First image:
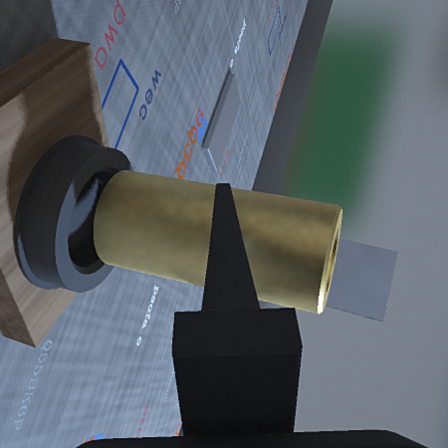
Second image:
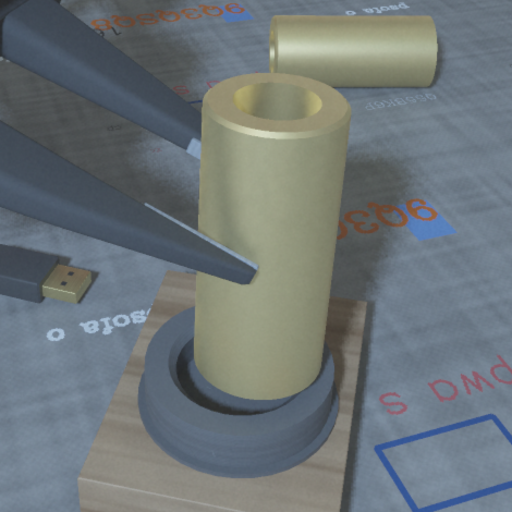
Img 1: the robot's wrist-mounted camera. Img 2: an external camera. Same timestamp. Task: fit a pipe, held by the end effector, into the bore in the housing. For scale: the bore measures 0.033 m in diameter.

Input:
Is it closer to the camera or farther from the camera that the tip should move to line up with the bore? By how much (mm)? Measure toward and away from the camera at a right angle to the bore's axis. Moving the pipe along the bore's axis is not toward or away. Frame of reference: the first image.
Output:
closer, 4.2 mm
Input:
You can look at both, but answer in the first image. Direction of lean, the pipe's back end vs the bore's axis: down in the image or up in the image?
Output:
up
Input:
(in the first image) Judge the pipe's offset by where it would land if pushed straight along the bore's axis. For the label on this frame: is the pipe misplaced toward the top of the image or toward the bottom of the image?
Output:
Top
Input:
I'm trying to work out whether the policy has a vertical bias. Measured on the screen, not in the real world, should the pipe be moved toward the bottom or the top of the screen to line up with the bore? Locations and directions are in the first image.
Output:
Bottom
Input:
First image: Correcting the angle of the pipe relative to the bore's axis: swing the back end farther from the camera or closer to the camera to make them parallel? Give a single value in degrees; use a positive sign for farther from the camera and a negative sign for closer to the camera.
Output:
2
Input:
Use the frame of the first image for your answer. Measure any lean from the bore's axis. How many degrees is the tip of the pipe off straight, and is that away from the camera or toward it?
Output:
2°, away from the camera
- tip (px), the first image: (120, 217)
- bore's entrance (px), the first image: (100, 220)
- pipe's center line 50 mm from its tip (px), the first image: (261, 245)
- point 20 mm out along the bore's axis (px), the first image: (154, 235)
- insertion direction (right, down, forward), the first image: [-0.94, -0.22, 0.27]
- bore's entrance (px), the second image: (239, 361)
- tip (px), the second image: (257, 354)
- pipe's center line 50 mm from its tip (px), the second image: (270, 186)
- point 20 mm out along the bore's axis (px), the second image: (241, 302)
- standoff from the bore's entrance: 4.6 mm
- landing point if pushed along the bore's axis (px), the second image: (256, 367)
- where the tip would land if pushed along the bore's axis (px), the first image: (108, 214)
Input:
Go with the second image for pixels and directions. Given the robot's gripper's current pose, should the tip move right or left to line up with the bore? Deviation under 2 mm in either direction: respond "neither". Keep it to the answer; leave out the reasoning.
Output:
left
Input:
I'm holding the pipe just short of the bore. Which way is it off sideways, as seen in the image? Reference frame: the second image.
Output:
Right.
